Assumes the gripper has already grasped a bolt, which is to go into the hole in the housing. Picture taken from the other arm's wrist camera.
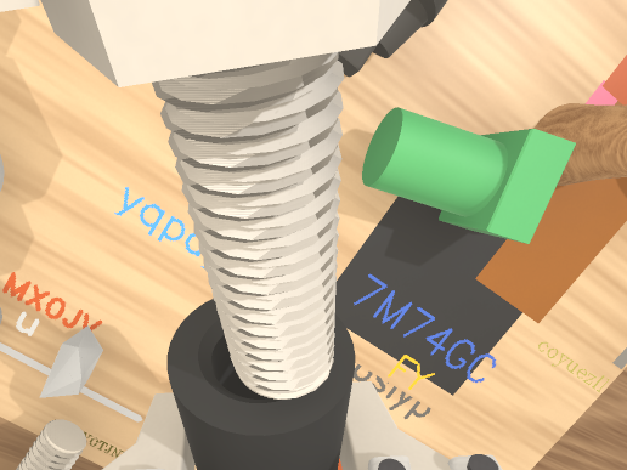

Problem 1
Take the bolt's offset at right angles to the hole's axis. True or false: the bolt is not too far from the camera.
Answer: True

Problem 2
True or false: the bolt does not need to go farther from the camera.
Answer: False

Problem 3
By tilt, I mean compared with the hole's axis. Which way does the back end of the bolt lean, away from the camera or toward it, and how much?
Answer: Toward the camera, 5 degrees.

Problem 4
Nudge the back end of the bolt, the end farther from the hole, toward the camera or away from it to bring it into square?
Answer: Away from it

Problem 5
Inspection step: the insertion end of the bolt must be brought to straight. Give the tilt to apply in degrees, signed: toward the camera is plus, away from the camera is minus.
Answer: 5°

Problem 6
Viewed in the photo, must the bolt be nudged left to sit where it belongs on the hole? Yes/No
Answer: Yes

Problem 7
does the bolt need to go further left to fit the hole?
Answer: yes

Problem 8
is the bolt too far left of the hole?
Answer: no

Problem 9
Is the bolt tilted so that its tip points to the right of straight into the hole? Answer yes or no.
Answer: yes
